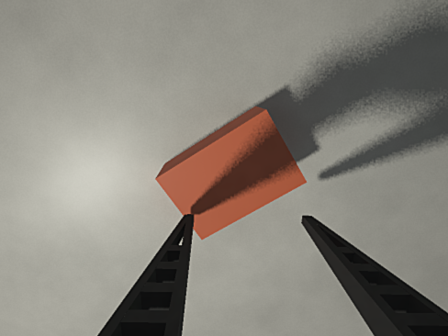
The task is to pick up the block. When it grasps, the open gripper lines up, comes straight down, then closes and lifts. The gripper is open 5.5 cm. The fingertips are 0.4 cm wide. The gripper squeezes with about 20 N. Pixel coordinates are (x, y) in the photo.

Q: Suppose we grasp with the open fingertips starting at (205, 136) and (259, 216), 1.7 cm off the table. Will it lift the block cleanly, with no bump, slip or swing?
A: Yes
